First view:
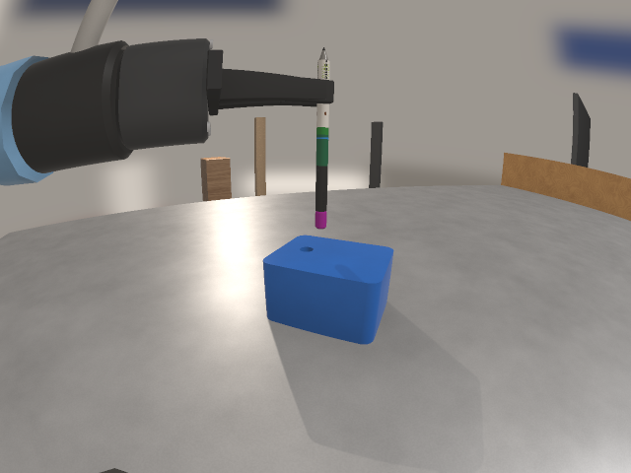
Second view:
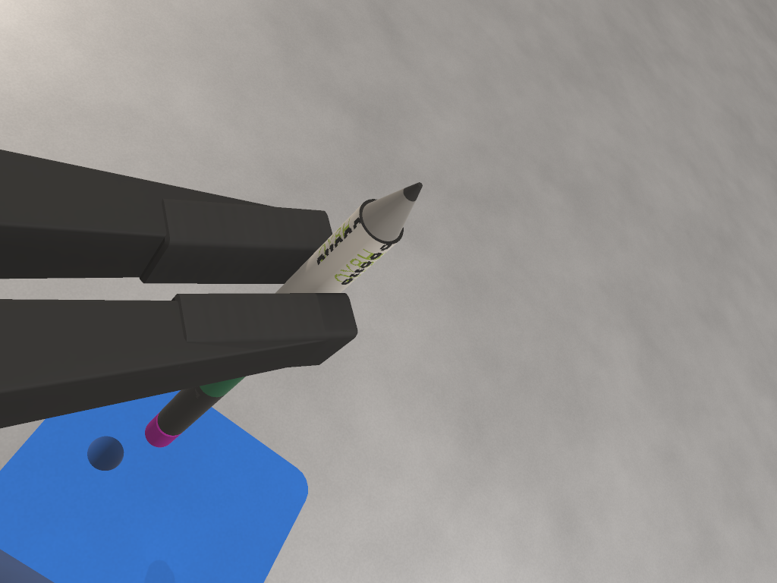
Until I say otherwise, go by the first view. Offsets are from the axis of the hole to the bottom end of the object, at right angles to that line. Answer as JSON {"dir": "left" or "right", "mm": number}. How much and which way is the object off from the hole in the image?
{"dir": "right", "mm": 9}
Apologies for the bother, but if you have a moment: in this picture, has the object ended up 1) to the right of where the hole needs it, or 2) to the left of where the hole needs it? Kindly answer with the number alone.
1
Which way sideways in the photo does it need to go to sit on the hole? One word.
left
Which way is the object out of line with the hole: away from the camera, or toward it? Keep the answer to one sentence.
It is out of line away from the camera.
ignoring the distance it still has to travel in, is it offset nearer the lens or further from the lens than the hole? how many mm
further from the lens, 3 mm
